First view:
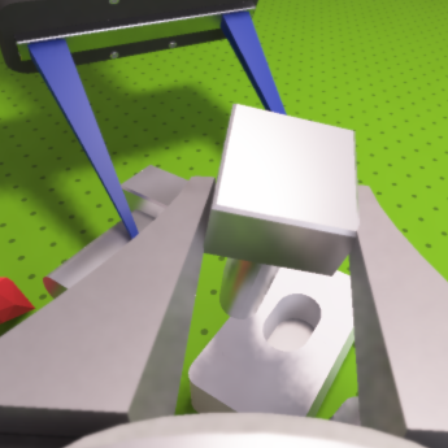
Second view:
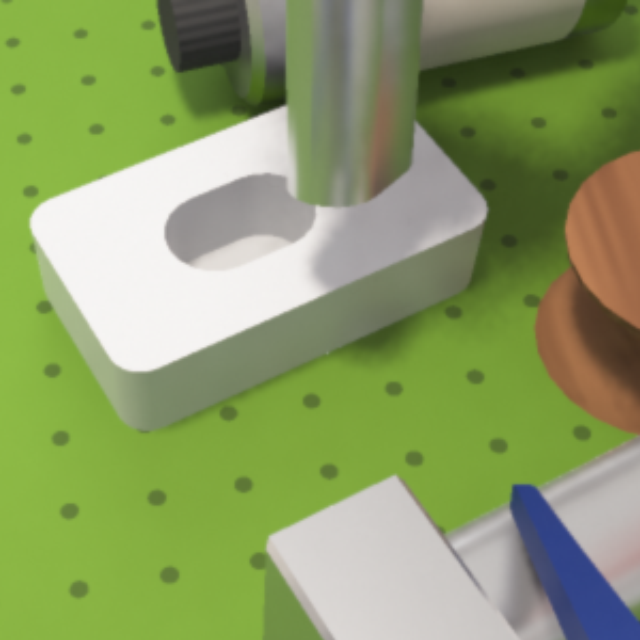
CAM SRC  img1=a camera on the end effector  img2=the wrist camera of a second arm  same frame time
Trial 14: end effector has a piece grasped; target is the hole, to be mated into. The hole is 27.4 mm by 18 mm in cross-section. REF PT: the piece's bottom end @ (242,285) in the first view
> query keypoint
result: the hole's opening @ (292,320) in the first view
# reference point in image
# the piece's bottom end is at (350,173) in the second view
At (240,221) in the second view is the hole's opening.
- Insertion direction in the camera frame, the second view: [0.02, 0.50, 0.87]
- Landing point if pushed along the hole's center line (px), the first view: (241,321)
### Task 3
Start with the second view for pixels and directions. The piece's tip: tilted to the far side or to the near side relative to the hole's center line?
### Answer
Near side
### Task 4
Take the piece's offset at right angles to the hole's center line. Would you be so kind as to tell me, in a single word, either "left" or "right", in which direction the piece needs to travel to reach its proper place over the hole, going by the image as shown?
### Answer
left
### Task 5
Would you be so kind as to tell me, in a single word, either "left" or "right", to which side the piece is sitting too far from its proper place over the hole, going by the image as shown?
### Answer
right
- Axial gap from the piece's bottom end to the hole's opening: 19.8 mm
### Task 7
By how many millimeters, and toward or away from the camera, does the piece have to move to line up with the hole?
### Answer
7.9 mm away from the camera.
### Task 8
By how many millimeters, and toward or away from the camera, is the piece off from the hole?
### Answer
7.9 mm toward the camera.
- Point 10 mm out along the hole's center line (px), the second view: (240,178)
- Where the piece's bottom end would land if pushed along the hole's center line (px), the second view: (341,259)
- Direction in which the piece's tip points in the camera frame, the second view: [0.04, 0.75, 0.65]
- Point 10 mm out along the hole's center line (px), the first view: (294,303)
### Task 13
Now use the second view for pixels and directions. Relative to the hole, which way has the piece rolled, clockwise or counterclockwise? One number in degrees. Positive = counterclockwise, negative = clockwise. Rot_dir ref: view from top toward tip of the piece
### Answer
28
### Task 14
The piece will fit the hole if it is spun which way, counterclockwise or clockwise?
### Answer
clockwise
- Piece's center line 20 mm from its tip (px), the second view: (355,42)
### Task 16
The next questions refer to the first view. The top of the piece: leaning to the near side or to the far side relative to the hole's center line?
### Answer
Near side
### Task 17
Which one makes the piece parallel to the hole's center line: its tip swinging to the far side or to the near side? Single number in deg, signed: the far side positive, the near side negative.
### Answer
-16
